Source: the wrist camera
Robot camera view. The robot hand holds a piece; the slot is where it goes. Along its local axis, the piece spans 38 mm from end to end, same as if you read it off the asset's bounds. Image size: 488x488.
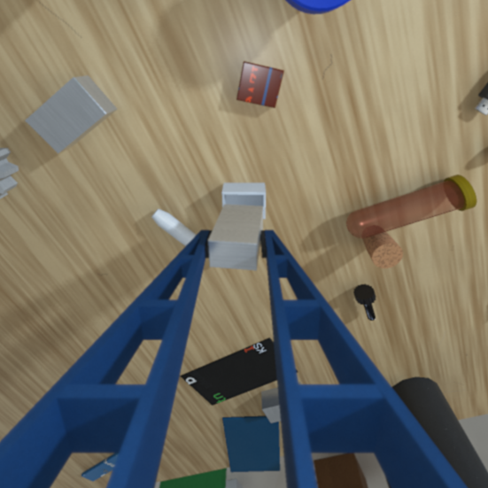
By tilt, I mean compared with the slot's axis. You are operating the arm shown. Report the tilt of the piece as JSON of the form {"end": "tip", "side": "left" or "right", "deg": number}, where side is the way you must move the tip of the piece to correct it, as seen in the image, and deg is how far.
{"end": "tip", "side": "left", "deg": 7}
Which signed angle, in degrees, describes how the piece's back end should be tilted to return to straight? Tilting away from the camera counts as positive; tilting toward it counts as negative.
+2°
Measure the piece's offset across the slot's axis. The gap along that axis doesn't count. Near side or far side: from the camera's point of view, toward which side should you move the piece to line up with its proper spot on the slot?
Near side
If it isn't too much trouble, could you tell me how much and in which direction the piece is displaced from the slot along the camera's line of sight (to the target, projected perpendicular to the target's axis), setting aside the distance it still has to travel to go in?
2.0 mm away from the camera
